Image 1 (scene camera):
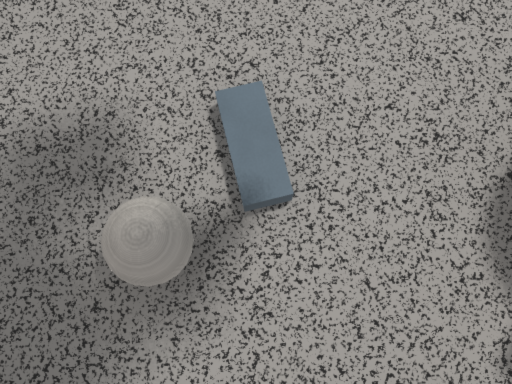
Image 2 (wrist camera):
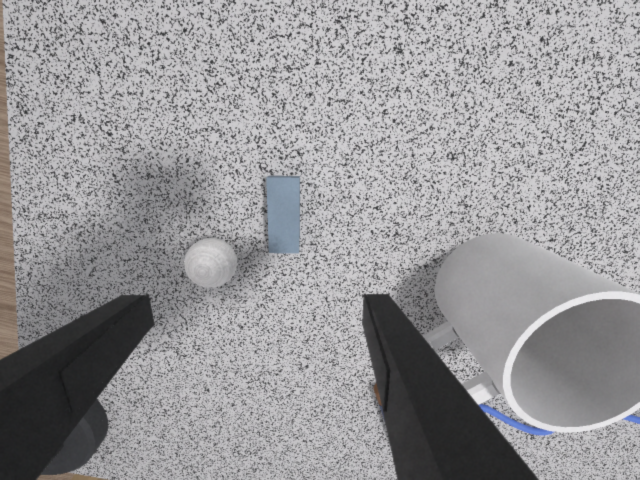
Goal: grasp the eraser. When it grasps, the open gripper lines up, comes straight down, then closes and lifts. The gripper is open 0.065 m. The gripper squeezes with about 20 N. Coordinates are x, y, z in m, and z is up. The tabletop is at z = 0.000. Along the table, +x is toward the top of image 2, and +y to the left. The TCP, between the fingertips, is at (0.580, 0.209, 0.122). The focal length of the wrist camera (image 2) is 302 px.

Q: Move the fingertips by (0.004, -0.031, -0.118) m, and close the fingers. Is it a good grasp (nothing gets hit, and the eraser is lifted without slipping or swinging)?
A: No.

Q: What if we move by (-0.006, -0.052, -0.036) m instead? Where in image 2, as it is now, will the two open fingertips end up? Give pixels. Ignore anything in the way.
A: (320, 277) and (471, 277)

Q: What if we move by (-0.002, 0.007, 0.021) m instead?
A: (80, 361) and (344, 360)

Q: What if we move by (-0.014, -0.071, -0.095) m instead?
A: (349, 249) and (453, 249)

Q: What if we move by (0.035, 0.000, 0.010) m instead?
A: (105, 201) and (374, 201)

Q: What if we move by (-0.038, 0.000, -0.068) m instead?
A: (227, 306) and (343, 306)

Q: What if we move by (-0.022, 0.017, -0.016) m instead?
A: (138, 337) and (309, 336)
